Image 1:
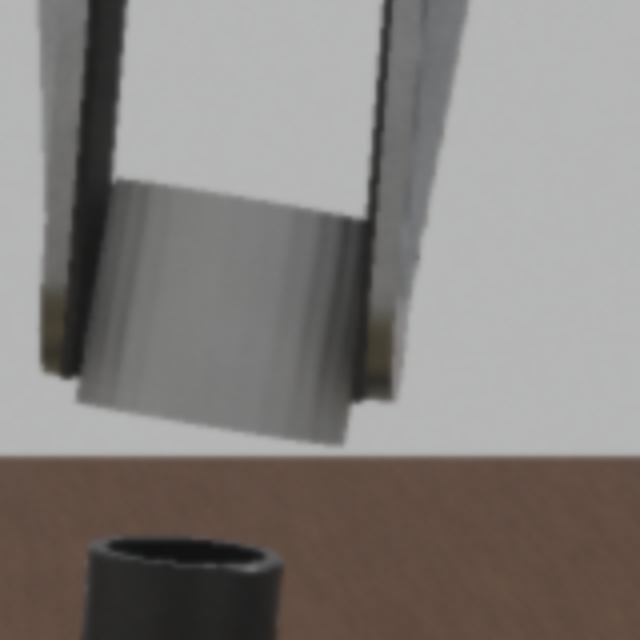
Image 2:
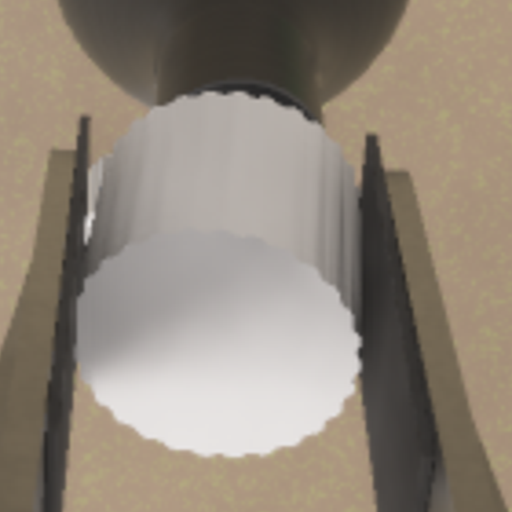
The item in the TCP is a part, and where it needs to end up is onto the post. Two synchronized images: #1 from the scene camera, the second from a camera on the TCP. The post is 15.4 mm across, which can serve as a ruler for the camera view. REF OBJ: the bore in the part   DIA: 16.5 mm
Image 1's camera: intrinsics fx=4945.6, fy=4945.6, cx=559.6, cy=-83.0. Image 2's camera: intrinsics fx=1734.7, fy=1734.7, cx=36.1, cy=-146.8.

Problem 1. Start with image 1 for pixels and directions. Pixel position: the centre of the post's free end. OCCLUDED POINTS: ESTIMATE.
(186, 550)
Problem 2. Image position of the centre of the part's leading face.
(209, 424)
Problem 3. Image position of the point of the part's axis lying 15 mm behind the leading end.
(242, 234)
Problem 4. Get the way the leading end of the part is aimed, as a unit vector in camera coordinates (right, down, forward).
[-0.17, 0.98, -0.09]
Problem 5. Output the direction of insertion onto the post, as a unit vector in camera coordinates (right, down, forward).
[-0.08, 1.00, 0.02]
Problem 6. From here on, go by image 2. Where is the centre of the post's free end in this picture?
(240, 159)
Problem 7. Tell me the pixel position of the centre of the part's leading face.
(230, 200)
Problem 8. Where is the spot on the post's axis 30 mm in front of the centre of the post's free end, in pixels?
(249, 363)
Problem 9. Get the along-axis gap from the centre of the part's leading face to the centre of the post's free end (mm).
10 mm
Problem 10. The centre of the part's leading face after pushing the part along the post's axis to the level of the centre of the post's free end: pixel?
(228, 140)
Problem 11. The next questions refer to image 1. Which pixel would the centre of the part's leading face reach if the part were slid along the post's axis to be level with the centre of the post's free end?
(198, 555)
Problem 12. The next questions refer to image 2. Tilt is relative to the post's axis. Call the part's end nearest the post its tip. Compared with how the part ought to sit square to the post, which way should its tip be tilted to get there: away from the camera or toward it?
Away from the camera
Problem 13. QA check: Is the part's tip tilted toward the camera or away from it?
The tip is tilted 6° toward the camera.
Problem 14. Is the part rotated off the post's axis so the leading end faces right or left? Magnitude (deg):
right, 5 degrees
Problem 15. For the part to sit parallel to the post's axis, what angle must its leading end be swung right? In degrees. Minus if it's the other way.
-5
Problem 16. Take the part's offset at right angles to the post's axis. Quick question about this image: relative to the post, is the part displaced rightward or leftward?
It's displaced leftward.
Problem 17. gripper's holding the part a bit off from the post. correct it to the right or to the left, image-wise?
to the right
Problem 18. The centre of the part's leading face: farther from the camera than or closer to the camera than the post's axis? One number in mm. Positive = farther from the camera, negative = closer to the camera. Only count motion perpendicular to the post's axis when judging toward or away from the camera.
-2
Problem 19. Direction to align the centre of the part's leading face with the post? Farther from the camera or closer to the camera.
farther
